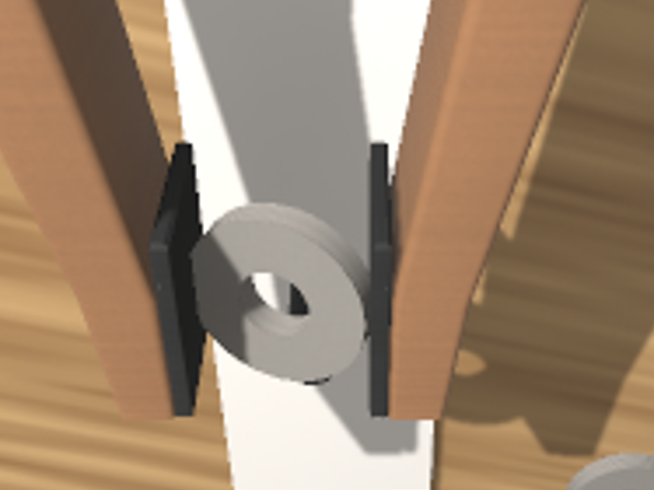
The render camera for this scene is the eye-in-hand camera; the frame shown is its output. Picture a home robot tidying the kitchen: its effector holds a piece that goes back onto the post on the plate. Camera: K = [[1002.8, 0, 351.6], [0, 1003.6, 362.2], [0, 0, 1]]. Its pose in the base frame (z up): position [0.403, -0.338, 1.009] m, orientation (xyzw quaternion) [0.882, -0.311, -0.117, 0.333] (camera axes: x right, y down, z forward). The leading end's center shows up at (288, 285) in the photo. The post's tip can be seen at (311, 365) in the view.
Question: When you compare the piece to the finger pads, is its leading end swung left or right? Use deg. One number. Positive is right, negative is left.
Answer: 21
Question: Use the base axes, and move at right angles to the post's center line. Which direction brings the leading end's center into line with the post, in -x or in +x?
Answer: -x
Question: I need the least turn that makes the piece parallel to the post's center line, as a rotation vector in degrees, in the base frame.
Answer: [13, 16, 0]
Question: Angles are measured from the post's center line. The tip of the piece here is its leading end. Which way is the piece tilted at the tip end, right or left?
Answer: Right
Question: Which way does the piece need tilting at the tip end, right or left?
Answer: Left
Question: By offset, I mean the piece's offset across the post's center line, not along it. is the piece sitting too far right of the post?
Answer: no
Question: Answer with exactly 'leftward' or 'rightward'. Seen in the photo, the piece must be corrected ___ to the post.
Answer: rightward
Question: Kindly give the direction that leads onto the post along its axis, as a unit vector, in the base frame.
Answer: [0.00, 0.00, -1.00]
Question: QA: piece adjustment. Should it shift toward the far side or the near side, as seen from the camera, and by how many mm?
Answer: Far side, 20.8 mm
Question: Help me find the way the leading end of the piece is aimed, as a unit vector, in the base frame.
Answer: [0.27, -0.23, -0.94]
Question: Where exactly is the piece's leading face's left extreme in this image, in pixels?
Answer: (202, 259)
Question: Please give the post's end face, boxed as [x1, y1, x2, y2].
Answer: [285, 346, 337, 384]
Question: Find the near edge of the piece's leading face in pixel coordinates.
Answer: (291, 205)
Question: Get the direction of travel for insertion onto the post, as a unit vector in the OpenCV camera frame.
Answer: [0.00, -0.66, 0.75]
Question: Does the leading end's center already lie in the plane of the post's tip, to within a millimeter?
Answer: no
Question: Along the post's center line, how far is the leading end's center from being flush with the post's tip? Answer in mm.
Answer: 9.2 mm
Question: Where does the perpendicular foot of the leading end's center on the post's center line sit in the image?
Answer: (308, 411)
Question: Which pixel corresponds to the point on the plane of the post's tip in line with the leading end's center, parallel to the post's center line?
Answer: (291, 241)
